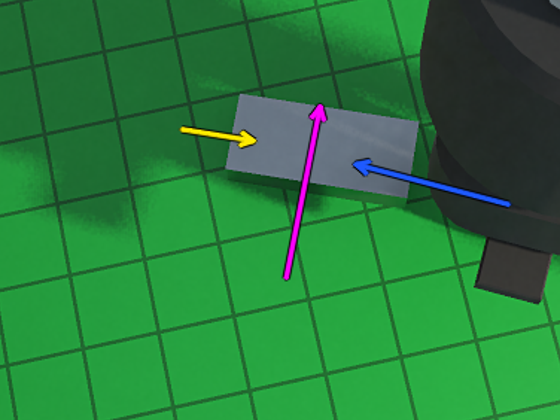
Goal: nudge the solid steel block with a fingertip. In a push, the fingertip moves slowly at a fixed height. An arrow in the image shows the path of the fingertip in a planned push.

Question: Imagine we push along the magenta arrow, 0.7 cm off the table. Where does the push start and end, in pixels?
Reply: From [286, 277] to [320, 106]

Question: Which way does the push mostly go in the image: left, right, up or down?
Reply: up

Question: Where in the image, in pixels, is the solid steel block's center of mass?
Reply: [322, 151]

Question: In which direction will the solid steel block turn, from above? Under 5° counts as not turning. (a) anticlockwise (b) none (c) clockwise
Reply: c
